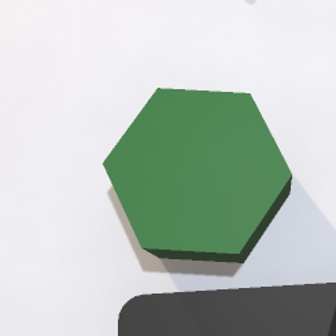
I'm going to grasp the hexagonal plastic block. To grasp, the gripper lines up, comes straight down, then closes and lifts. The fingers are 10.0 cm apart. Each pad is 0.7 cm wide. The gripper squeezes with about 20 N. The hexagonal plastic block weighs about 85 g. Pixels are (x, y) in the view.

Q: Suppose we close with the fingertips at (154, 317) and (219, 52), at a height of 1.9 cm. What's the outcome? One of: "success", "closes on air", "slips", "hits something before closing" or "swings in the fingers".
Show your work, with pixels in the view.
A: Way in: clear.
The fingers overlap it by 1.6 cm from their tips.
Width at the pads: 5.7 cm
Once gripped, the pads press on it about 10° from head-on.
Weight: about 85 g
Center of mass: (202, 179), 0.5 cm horizontally from the middle of where it's gripped
The pads can hold that.
Answer: success
